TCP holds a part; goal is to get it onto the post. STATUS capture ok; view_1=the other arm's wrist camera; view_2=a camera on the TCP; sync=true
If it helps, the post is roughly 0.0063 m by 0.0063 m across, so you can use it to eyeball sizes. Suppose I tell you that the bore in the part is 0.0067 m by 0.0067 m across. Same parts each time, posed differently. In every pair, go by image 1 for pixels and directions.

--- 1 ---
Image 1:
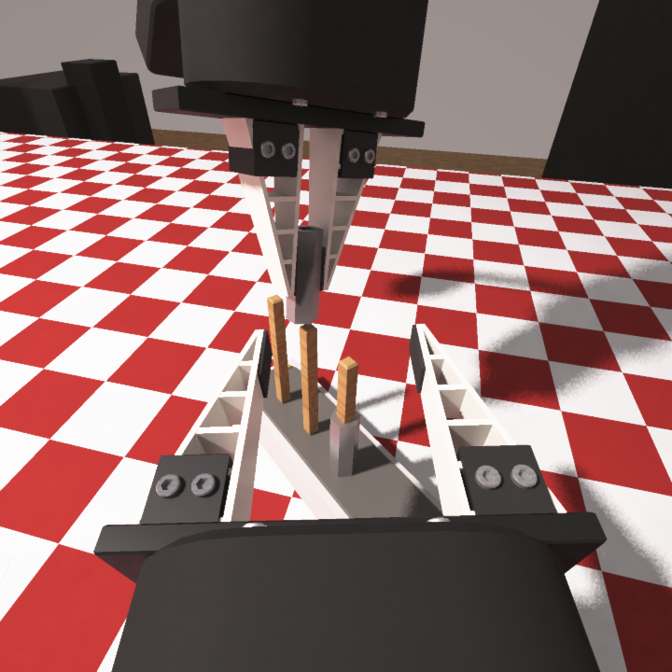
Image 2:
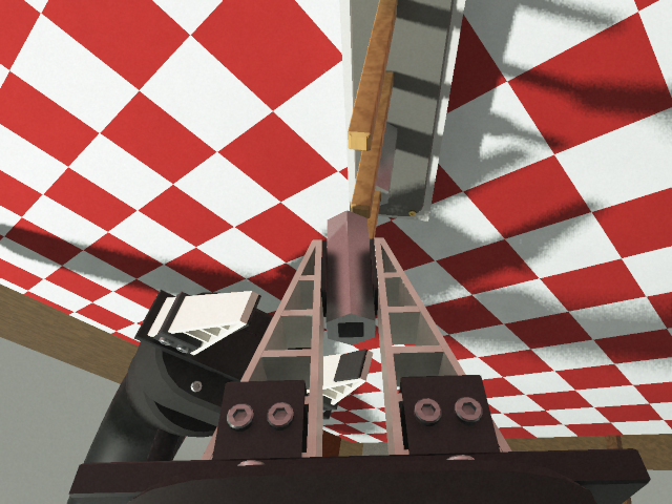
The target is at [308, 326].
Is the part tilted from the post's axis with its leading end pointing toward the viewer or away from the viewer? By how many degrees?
Toward, 14°
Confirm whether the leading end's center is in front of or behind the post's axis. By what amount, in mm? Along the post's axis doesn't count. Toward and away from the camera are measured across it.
In front, 2.0 mm
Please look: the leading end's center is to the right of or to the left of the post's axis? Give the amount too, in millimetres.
Left, 2.6 mm

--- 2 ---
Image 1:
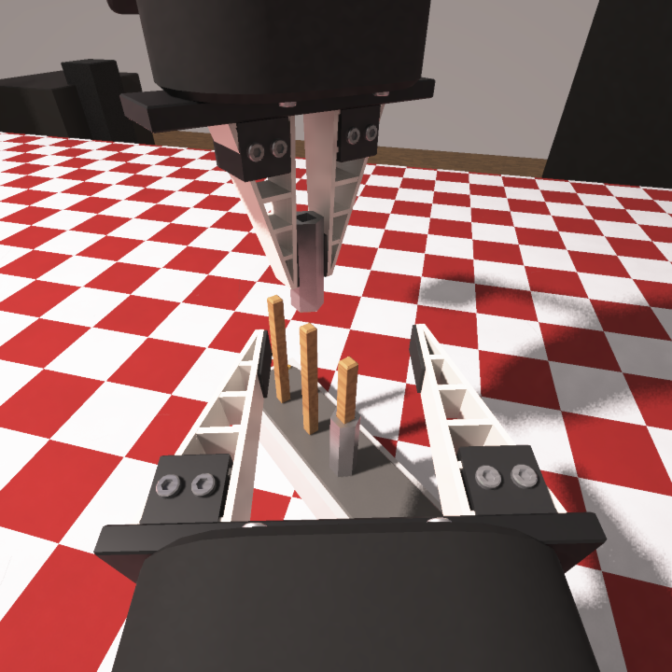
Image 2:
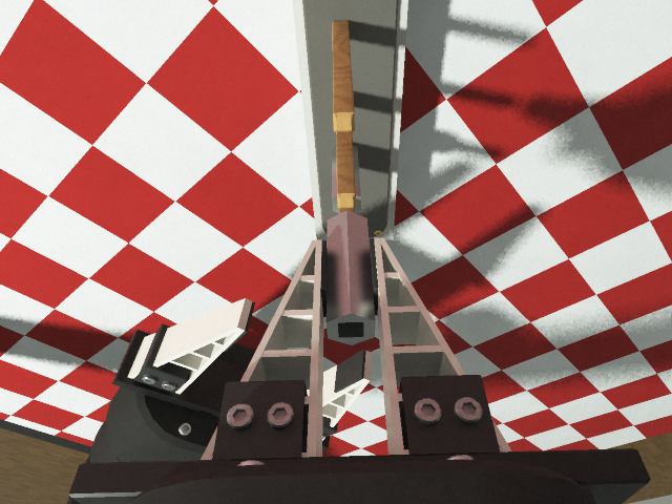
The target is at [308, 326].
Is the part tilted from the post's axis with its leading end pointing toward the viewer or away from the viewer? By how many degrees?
0°
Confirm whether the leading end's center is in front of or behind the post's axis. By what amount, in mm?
0.0 mm
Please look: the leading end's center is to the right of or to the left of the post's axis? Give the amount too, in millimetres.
0.0 mm

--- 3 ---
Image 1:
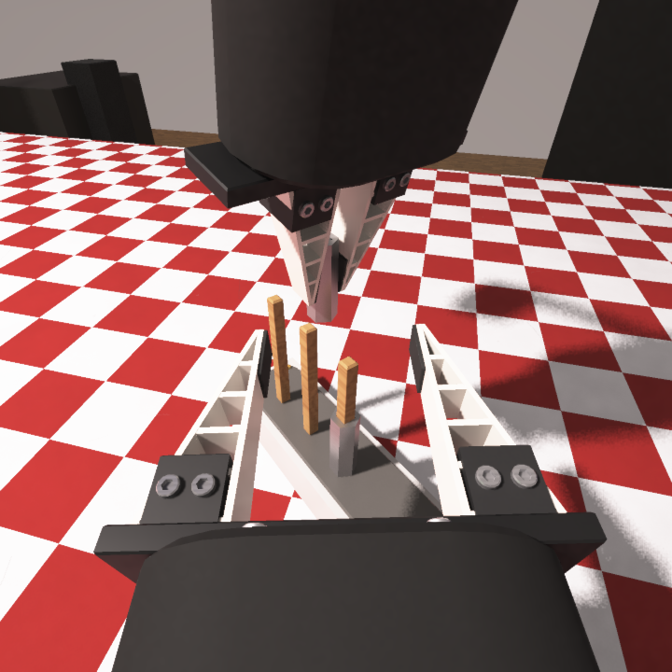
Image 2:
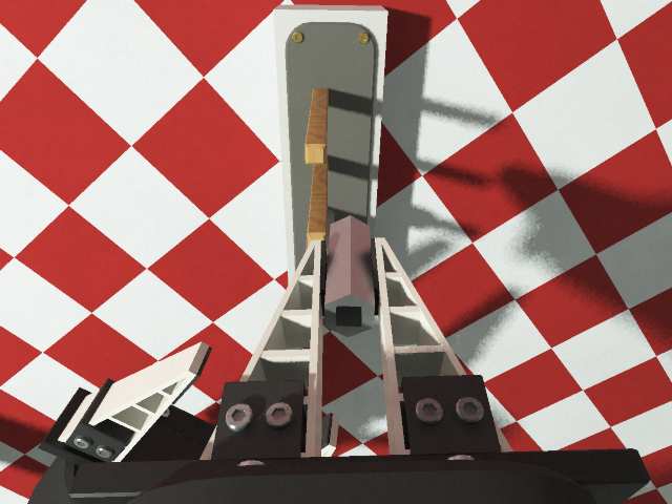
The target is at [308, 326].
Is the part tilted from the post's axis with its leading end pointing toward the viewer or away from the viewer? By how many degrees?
Away, 3°
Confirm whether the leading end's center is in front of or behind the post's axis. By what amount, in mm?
Behind, 8.8 mm
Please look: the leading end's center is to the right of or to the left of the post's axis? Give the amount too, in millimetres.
Right, 6.8 mm

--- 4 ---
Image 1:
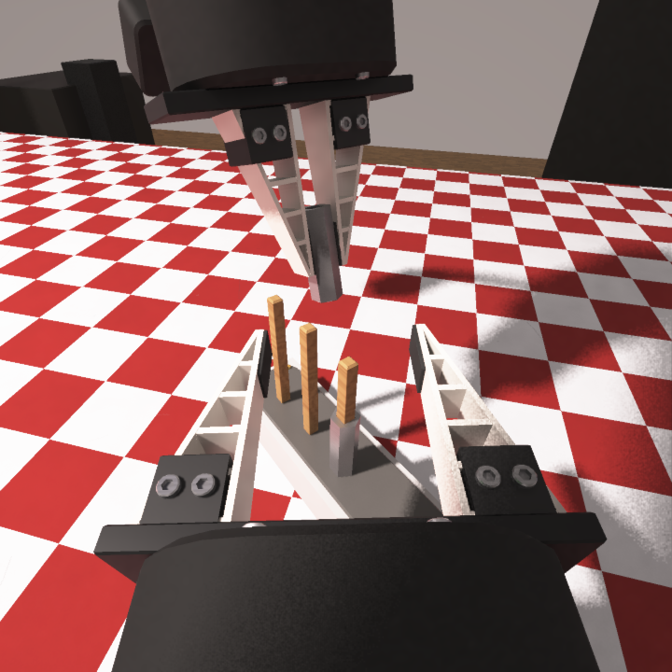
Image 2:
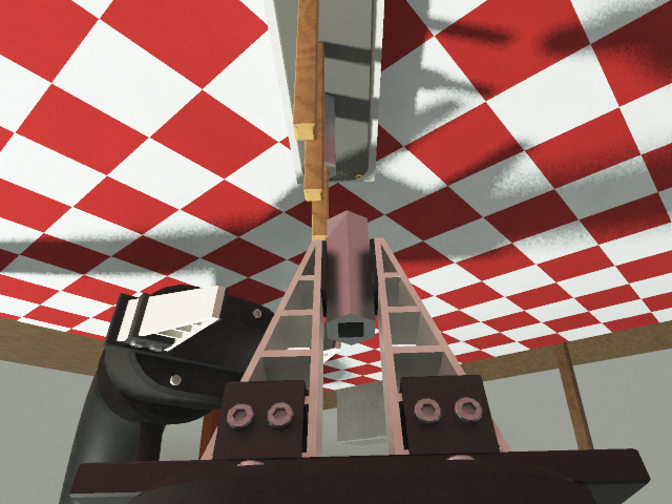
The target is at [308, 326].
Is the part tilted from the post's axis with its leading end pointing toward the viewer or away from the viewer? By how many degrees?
Toward, 13°
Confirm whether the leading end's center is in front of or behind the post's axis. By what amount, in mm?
Behind, 6.1 mm
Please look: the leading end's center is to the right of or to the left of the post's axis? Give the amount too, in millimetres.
Right, 9.0 mm
